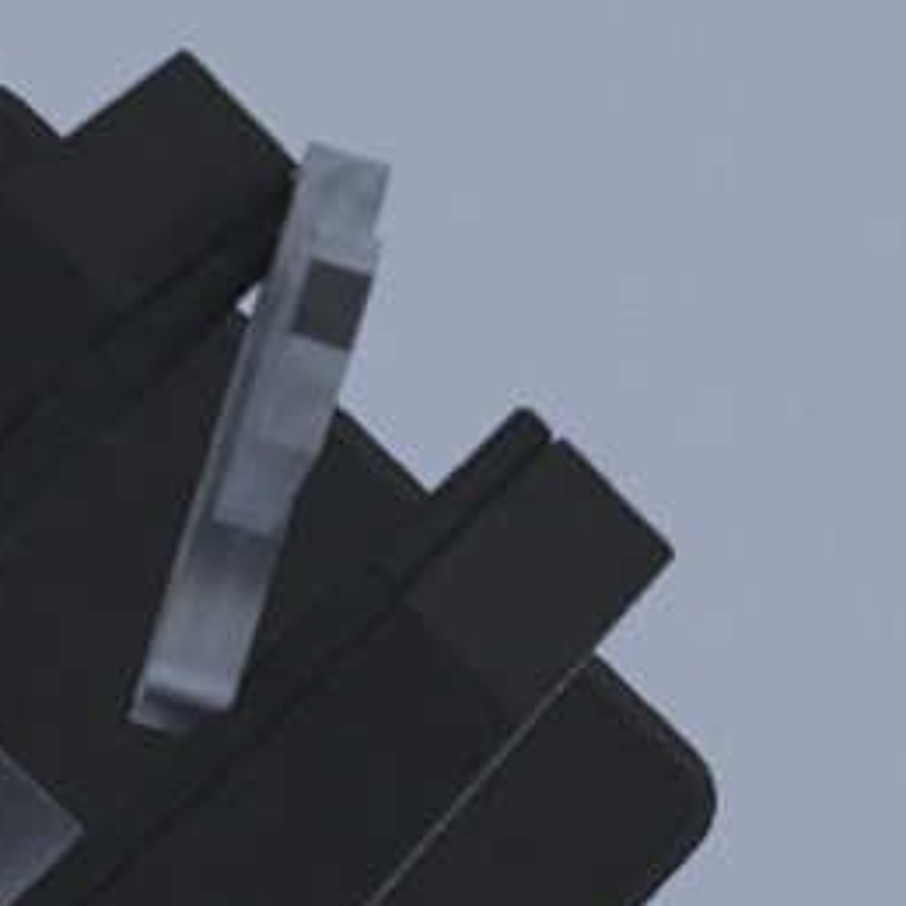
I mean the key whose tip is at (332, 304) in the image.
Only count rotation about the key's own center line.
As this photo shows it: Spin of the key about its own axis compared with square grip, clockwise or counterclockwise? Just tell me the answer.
counterclockwise
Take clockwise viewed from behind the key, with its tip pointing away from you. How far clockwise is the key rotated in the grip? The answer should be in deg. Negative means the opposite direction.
29
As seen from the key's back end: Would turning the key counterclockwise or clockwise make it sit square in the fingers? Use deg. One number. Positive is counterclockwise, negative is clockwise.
29
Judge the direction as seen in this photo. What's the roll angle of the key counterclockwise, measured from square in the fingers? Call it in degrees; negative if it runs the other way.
29
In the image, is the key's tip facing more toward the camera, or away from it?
toward
